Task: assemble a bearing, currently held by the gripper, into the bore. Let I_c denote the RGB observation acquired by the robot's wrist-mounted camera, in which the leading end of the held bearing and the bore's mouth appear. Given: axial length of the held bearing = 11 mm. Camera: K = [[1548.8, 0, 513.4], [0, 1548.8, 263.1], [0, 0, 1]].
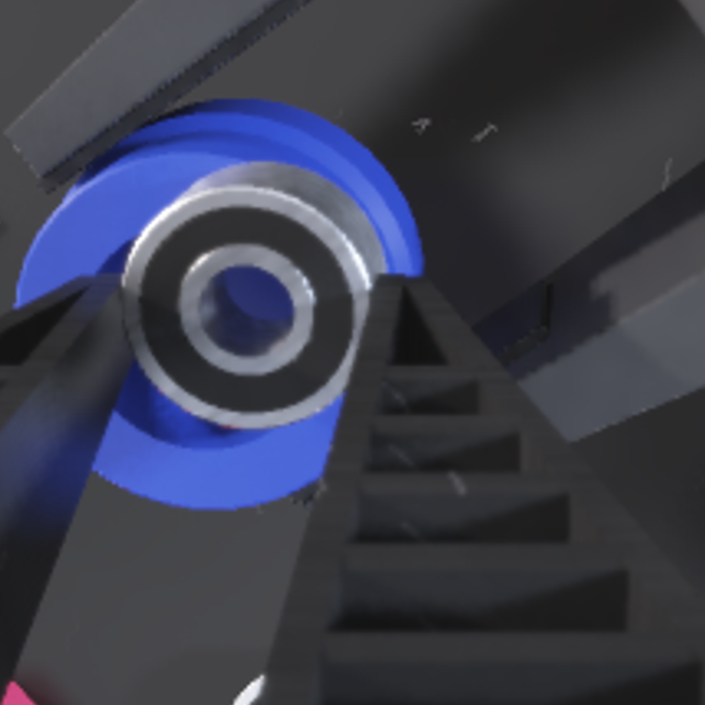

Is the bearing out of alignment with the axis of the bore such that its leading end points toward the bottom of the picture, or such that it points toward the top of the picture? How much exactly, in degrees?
0°

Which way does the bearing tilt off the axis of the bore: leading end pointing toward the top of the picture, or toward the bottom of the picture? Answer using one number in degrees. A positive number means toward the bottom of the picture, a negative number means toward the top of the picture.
0

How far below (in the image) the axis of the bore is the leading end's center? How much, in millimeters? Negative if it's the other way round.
-6.2

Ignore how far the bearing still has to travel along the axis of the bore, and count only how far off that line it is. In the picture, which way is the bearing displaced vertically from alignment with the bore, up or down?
Up

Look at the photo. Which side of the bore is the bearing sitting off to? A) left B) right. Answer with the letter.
B

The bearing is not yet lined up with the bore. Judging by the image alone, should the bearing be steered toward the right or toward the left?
Toward the left
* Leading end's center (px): x=269, y=277
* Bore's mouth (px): x=199, y=338
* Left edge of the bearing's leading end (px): x=151, y=276
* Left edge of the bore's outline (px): x=80, y=337
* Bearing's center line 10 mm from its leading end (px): x=248, y=309
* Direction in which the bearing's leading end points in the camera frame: [0.04, -0.27, 0.96]

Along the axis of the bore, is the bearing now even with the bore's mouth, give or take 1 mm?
Yes
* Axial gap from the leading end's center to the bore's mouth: 0.1 mm
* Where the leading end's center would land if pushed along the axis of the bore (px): x=269, y=277
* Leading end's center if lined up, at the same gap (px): x=199, y=339
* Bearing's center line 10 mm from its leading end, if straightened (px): x=248, y=309
